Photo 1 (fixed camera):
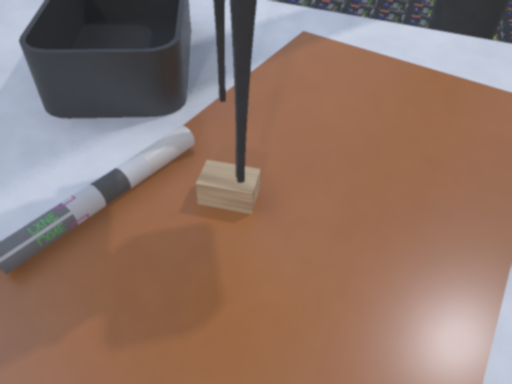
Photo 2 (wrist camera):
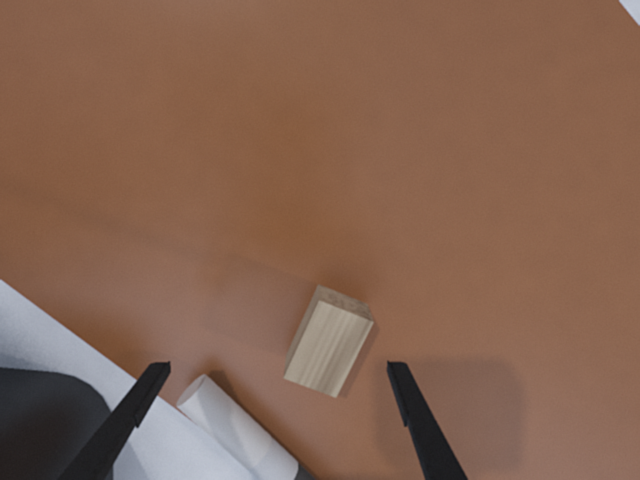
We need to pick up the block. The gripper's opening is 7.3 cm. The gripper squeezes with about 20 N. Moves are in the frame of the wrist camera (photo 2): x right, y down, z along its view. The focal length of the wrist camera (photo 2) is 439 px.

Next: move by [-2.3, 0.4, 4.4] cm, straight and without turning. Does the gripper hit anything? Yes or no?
Yes
